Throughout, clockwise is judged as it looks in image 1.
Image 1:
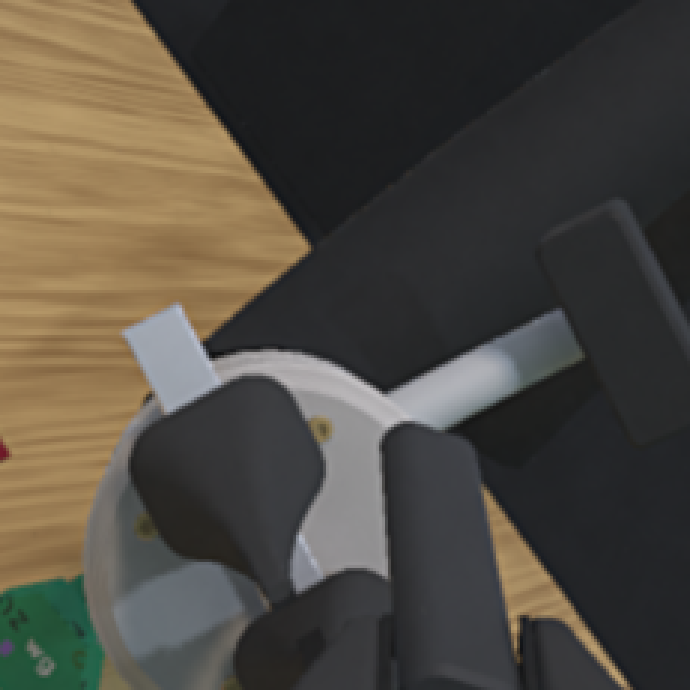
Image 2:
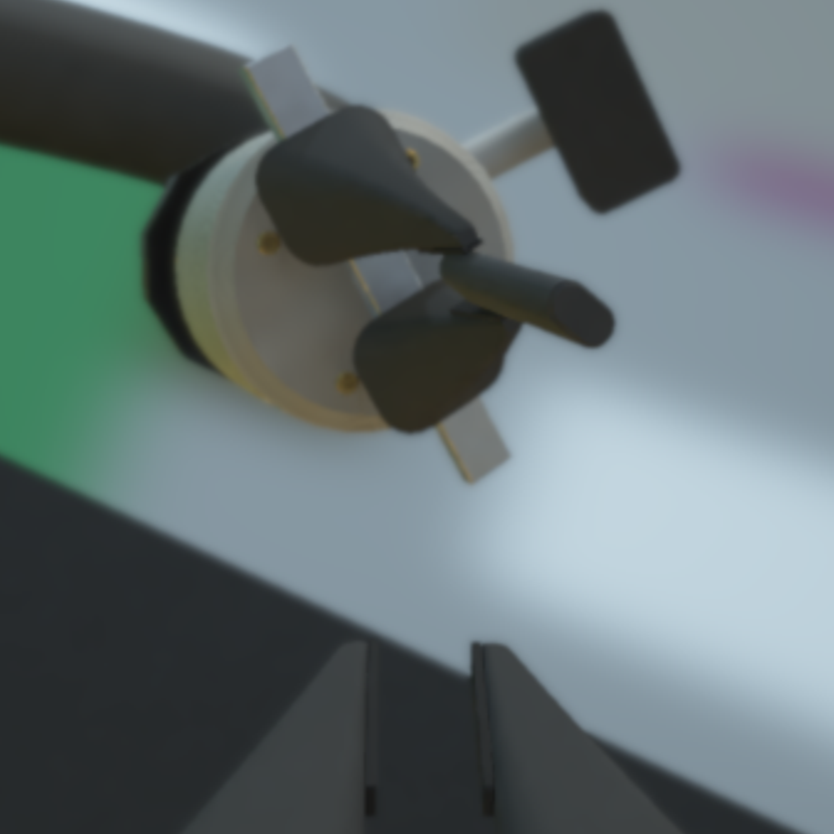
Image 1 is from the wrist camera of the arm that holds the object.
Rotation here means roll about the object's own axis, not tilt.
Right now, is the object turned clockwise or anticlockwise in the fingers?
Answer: Clockwise
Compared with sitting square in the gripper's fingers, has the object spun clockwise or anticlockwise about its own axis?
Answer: Clockwise
